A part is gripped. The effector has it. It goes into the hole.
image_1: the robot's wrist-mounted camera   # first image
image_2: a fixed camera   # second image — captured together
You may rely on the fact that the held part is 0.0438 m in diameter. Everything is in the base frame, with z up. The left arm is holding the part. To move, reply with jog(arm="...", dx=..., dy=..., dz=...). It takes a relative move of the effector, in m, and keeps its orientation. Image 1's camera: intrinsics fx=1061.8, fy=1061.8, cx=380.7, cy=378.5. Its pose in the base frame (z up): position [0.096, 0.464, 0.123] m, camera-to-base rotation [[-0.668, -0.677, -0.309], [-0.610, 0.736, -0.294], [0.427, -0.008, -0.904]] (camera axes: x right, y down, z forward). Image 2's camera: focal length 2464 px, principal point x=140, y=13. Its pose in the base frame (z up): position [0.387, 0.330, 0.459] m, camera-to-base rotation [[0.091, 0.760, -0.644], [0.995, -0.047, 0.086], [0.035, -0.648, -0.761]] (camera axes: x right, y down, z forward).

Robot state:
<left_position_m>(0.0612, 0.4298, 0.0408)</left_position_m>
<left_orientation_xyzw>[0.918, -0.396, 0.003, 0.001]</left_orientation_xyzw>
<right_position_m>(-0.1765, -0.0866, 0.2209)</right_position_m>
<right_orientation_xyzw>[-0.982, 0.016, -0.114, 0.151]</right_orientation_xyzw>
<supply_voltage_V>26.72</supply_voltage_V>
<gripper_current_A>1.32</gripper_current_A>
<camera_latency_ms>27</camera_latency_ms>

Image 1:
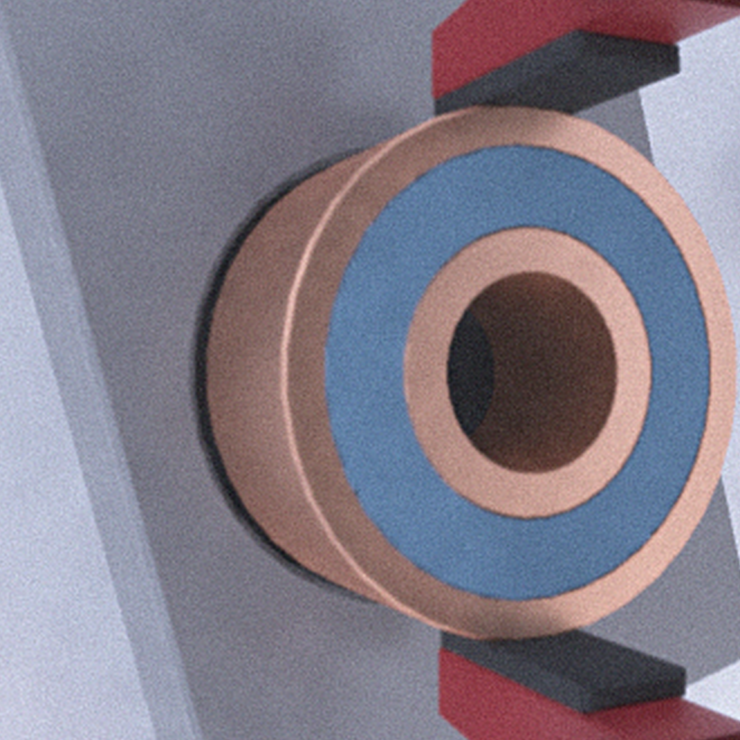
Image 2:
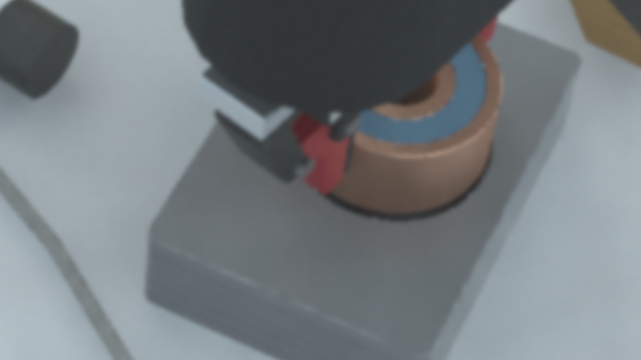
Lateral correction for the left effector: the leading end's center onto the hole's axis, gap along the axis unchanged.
jog(arm="left", dx=0.0001, dy=0.0001, dz=0.0000)
